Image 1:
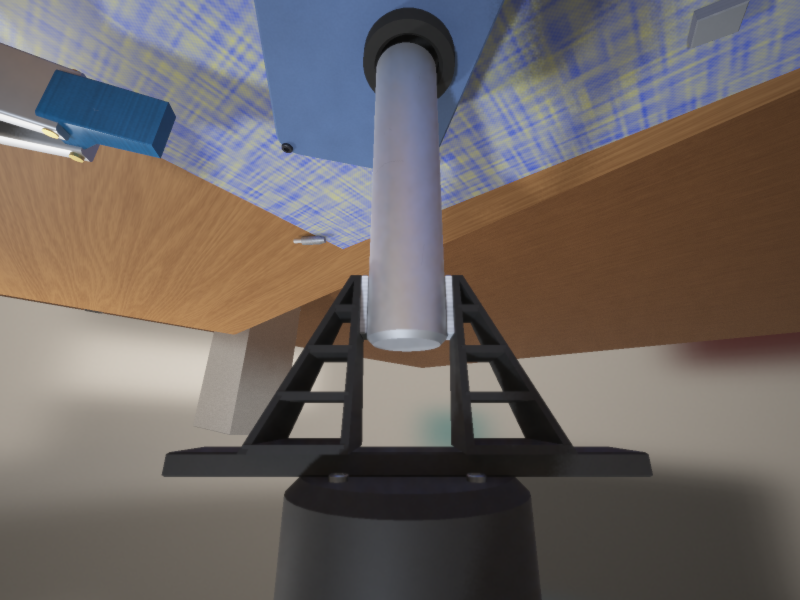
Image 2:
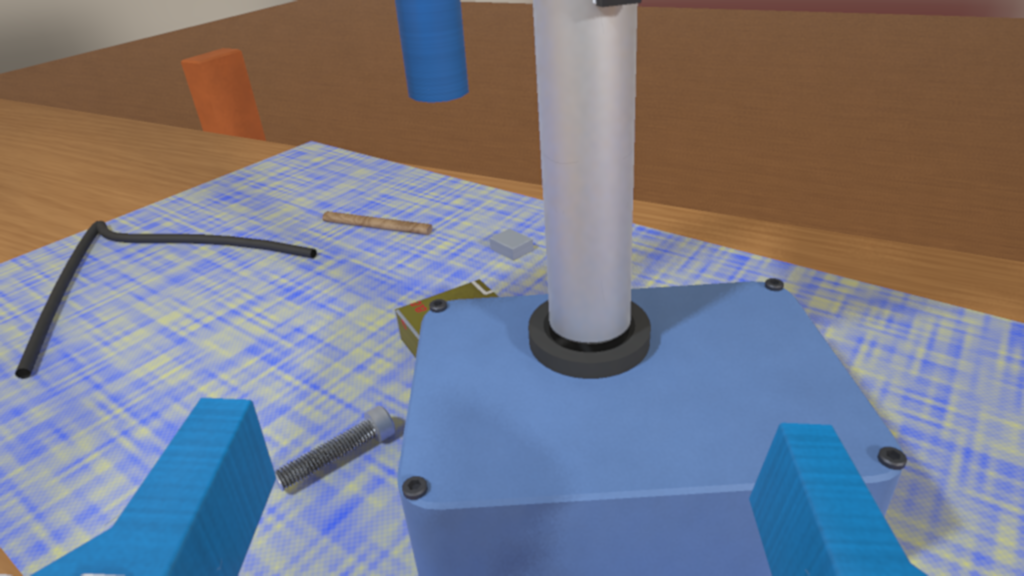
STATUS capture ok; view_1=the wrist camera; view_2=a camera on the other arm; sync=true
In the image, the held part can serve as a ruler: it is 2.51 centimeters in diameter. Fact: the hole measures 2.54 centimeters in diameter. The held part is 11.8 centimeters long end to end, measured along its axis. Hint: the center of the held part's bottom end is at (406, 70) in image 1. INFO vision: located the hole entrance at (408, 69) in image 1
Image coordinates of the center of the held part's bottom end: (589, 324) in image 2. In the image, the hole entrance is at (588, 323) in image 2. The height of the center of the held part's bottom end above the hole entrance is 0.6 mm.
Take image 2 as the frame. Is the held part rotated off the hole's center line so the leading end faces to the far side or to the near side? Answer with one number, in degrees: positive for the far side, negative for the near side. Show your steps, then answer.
If it were straight, the held part would be seen about 54° from end-on
It's seen about 56° from end-on
Its rear end leans 56 - 54 = 2° to the far side, so its leading end points to the near side
Answer: -2

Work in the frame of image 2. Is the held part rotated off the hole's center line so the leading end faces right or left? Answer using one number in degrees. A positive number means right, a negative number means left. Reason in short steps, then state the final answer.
Leading end at (589, 324)
50 mm back along its center line: (587, 173)
If it were straight, that would be at (590, 176)
The difference has a component of 3.1 px left
At about 3.65 px/mm, that's 3.1 / 3.65 = 0.8 mm
Its rear end leans asin(0.8 / 50) = 1° that way, so its leading end points right
Answer: 1

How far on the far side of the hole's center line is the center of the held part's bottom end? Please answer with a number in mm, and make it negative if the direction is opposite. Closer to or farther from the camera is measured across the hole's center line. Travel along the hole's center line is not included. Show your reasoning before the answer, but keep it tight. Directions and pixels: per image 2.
Image 2: leading end at (589, 324), hole at (588, 323)
Image 1: leading end at (406, 70), hole at (408, 69)
Let g be the gap along the axis, d the offset away from image 2's camera, and s the offset to the right in image 2
s ≈ 0.3 mm
In image 2 it looks -0.1 mm out along the axis: 0.81 g + 0.59 d = -0.1
In image 1 it looks -1.1 mm across the axis (right is positive): 0.95 d - 0.31 s = -1.1
Solving: g = 0.6 mm, d = -1.1 mm
Answer: -1.1
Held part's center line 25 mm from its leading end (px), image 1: (406, 115)
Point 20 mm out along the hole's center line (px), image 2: (589, 270)
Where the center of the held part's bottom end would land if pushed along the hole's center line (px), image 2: (589, 325)
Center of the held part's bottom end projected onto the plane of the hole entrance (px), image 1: (406, 69)
